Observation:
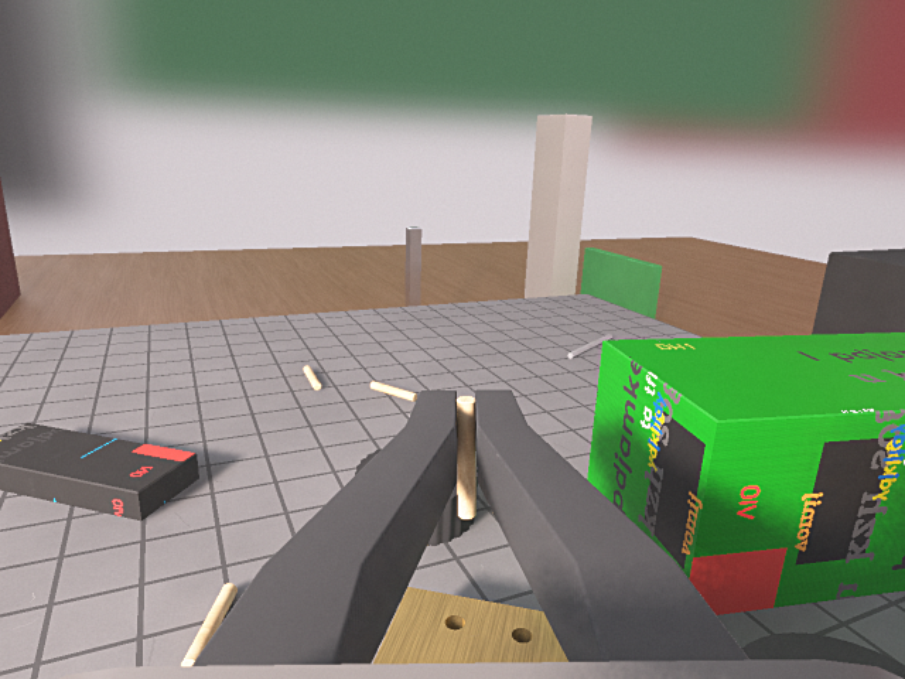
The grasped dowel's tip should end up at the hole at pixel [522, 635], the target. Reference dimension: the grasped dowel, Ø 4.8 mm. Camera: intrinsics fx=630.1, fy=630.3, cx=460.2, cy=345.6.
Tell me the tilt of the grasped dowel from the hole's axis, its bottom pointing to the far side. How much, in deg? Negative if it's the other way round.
-1
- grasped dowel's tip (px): (467, 515)
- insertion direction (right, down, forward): [-0.04, 0.95, 0.30]
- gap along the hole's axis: 33.7 mm
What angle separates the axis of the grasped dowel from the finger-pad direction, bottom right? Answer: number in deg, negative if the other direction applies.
0
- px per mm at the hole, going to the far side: 2.7
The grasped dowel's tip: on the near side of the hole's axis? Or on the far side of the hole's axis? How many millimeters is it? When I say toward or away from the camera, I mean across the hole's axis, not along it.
far side, 3.9 mm
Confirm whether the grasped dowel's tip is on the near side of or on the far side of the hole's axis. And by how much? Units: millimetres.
far side, 3.9 mm
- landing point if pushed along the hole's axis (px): (461, 619)
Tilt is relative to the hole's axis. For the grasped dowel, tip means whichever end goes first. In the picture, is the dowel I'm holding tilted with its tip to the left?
No
